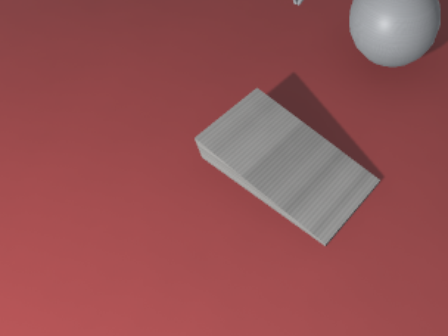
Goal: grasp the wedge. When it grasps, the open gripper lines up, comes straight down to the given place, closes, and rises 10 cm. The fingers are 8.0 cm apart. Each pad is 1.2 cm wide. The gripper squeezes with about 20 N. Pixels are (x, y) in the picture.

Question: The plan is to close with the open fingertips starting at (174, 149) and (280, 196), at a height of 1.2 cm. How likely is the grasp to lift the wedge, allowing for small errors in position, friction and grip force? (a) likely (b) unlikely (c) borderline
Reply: b
